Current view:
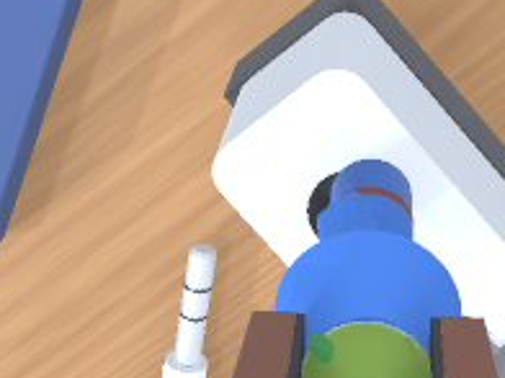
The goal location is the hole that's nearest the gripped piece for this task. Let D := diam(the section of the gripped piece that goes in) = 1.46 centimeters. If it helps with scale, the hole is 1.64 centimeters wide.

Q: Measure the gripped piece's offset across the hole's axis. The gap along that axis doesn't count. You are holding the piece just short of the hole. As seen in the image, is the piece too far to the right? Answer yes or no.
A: Yes
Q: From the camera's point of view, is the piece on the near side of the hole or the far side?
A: The near side.
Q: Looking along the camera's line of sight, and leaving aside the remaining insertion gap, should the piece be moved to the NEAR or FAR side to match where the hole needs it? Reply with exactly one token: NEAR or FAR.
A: FAR
